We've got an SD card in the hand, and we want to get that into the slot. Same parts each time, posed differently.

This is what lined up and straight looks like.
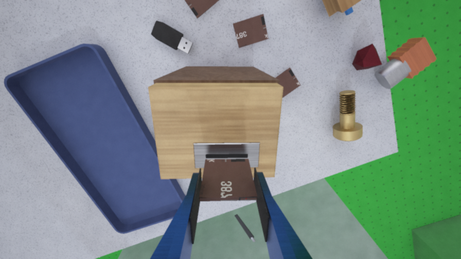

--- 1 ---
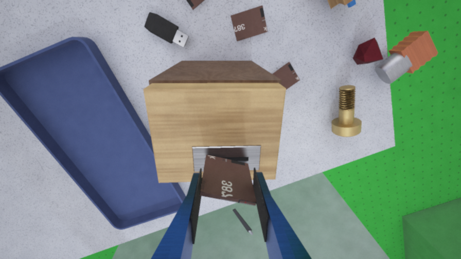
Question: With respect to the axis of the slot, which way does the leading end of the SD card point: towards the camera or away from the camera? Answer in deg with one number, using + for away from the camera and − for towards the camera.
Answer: 3
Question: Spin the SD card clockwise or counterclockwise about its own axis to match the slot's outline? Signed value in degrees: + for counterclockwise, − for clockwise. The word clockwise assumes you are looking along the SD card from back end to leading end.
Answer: 14
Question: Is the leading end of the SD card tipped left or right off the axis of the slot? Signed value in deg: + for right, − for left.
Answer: 1
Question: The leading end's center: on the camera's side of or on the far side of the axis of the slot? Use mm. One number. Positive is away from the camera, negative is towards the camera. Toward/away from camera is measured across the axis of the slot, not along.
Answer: 0
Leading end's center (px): (226, 160)
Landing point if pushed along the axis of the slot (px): (226, 159)

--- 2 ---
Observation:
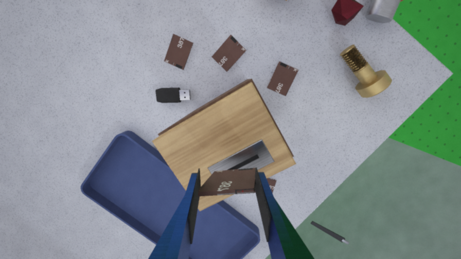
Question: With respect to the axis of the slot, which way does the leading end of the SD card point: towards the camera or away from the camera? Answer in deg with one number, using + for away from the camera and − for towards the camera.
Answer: 9
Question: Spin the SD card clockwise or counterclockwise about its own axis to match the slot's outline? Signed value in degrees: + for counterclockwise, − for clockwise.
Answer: 22
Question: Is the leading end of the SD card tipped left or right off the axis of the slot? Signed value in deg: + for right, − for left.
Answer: 7
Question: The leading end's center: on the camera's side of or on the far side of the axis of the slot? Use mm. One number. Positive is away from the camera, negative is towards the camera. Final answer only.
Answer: -1
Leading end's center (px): (235, 171)
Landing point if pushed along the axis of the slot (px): (236, 163)

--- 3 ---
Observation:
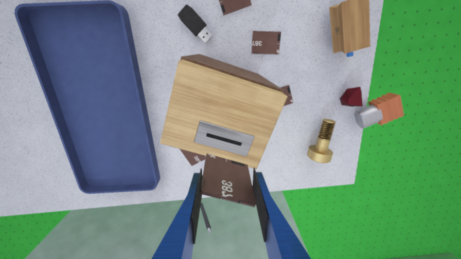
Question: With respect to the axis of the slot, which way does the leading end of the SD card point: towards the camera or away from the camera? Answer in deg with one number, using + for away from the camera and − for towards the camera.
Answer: 0
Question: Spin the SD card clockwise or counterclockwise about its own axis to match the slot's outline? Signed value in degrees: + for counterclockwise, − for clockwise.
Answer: 1
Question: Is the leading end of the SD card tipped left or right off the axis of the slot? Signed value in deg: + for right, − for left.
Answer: 0
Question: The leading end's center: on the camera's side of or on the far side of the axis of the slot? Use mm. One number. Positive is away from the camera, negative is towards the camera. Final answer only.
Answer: 2
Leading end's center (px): (226, 160)
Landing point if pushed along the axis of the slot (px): (226, 141)

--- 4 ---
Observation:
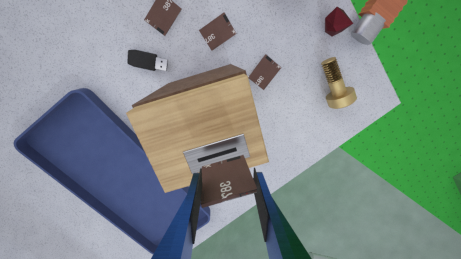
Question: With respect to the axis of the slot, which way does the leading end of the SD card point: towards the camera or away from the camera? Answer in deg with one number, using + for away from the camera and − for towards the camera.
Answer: 1
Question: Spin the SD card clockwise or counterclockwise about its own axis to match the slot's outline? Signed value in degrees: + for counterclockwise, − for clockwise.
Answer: 2
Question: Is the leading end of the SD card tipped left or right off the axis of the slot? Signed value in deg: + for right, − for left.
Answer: -2
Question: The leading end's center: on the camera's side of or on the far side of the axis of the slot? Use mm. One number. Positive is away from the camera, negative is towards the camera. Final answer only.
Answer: -1
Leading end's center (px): (223, 161)
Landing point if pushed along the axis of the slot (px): (222, 153)
